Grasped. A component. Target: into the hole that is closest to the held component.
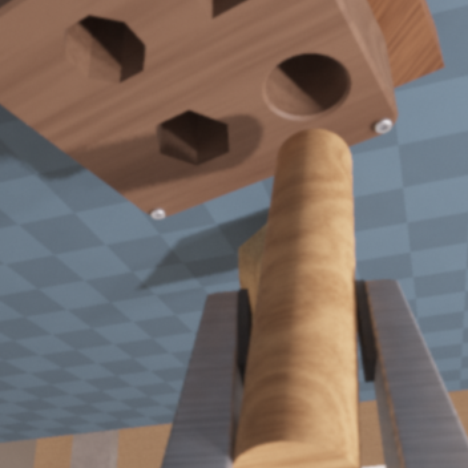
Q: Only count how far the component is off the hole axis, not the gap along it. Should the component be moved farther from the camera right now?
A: No
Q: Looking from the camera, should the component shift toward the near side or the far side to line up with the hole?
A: Near side
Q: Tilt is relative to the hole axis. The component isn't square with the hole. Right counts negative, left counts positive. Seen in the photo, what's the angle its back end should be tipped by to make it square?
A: -4°
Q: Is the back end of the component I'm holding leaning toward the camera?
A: Yes.
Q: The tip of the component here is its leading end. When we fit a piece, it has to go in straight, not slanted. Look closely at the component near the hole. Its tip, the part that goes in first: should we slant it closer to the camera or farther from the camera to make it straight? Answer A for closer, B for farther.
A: A
